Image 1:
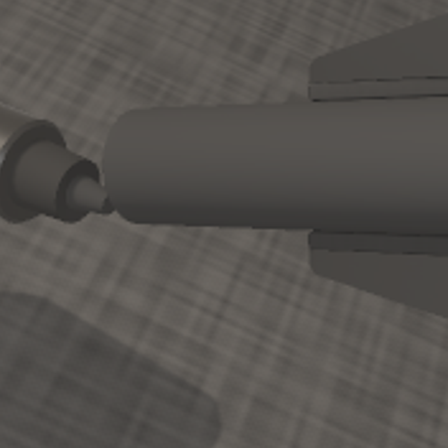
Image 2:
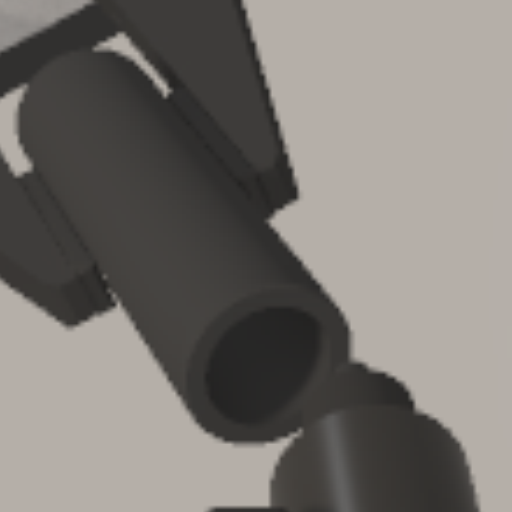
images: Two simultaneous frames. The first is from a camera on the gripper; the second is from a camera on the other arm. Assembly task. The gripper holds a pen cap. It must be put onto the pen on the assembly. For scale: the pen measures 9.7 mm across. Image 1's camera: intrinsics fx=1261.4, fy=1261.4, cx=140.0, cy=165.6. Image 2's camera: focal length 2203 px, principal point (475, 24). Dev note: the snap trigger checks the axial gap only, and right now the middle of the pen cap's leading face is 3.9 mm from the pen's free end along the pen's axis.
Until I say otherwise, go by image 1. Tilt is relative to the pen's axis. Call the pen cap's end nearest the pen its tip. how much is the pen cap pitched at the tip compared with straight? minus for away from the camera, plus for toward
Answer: -6.5°
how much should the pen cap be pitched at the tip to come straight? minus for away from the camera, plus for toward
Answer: +6.5°
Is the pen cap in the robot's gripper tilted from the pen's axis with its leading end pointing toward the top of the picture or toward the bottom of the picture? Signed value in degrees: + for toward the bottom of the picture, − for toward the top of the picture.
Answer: 15.5
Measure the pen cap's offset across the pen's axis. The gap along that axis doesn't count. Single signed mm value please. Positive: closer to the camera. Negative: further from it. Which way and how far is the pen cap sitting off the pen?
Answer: 2.5
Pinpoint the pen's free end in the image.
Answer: (109, 204)
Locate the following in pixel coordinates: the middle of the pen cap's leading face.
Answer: (138, 166)
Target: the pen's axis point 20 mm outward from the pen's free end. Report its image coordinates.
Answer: (235, 255)
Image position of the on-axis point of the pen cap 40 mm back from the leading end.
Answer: (433, 166)
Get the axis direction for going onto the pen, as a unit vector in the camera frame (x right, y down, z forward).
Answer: [-0.76, -0.29, 0.58]
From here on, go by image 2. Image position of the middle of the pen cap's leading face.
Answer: (269, 366)
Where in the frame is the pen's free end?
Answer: (351, 375)
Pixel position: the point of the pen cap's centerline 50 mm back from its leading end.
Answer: (97, 129)
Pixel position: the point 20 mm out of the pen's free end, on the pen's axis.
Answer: (329, 243)
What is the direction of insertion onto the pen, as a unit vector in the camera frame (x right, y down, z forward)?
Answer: [0.15, 0.43, -0.89]
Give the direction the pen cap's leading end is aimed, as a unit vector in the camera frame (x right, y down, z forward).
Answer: [0.42, 0.34, -0.84]
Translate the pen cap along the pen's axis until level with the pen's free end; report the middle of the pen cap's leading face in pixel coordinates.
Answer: (272, 394)
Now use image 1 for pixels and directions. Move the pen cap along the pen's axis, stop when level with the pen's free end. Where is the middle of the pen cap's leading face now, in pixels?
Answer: (115, 157)
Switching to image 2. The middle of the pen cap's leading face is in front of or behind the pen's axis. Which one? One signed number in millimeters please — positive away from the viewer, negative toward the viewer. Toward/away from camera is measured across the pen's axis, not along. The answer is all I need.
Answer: 0.6
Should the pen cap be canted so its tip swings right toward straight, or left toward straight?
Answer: Left
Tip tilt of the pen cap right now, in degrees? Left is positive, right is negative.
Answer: -16.7°
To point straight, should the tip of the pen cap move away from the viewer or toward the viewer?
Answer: away
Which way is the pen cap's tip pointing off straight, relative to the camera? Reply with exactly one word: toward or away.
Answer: toward
